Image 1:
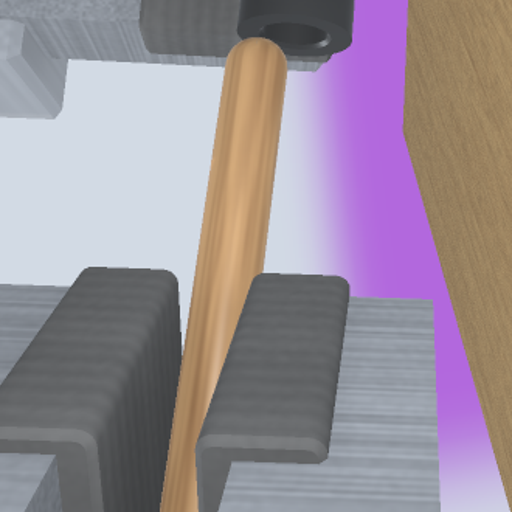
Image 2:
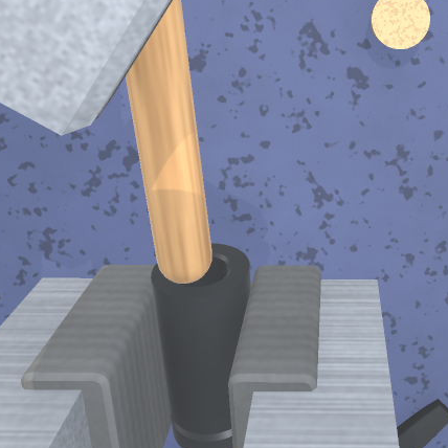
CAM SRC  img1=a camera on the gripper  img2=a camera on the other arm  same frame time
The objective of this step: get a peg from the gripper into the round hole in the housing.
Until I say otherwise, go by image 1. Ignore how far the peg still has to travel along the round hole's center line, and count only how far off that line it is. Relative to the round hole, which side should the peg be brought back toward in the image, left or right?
Right
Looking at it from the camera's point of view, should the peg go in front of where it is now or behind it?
behind
